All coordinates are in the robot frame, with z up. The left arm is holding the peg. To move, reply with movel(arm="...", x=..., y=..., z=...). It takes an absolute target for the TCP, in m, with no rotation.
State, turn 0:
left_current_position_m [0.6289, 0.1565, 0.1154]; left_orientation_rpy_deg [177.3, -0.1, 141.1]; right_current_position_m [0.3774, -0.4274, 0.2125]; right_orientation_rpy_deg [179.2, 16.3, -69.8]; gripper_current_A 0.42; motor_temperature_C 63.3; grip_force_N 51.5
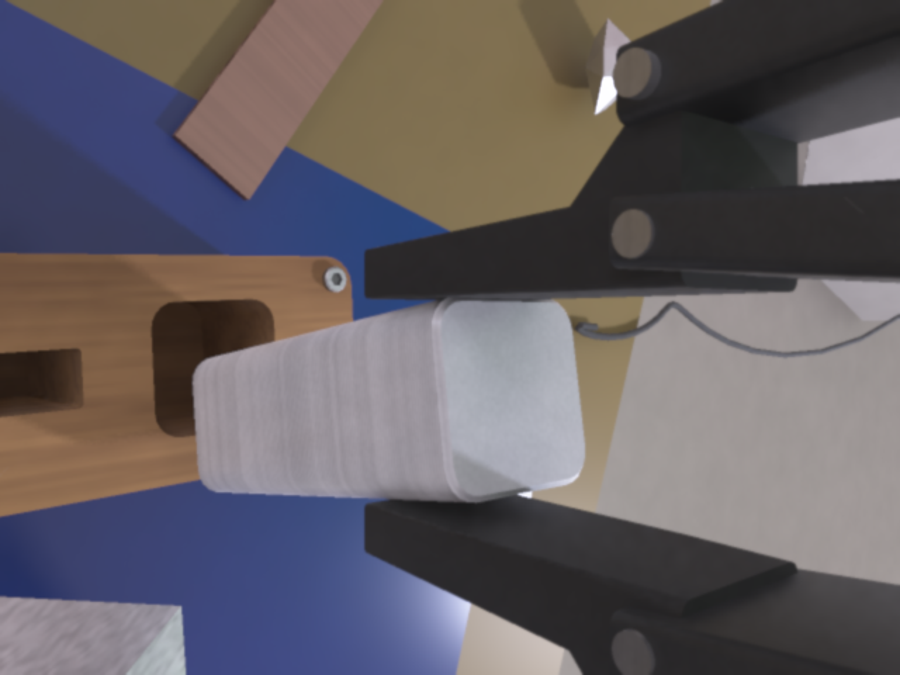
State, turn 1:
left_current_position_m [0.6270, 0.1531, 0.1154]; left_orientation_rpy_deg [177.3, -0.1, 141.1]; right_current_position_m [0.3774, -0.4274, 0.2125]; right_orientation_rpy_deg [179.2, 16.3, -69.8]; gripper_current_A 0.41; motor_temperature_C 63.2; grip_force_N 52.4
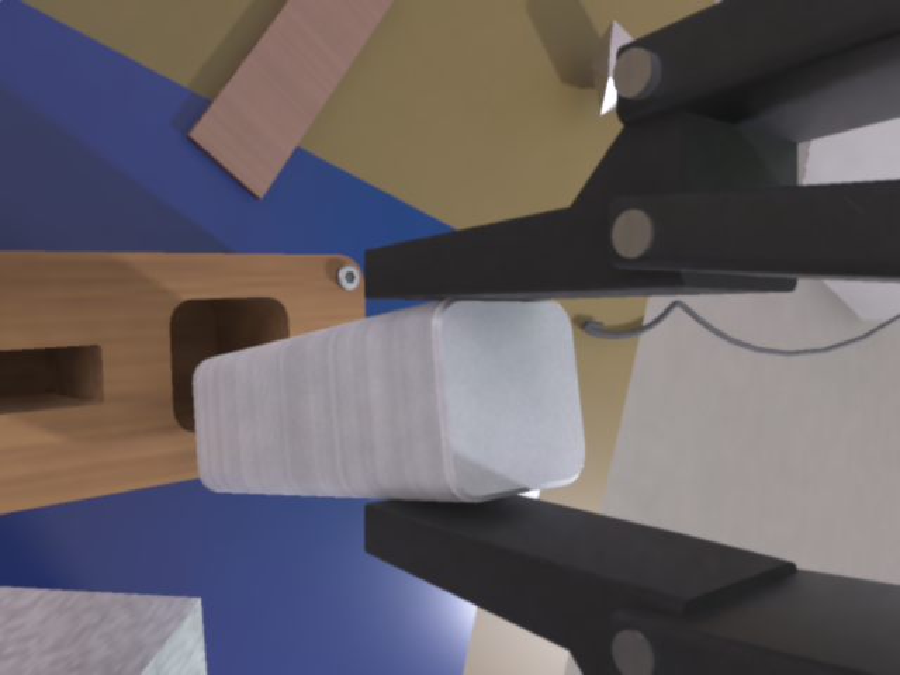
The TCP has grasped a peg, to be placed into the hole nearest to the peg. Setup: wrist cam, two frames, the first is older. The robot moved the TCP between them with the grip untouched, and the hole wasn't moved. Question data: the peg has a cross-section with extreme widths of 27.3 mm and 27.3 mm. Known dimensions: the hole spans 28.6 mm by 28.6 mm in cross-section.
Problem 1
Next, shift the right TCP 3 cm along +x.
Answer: movel(arm="right", x=0.4074, y=-0.4274, z=0.2125)
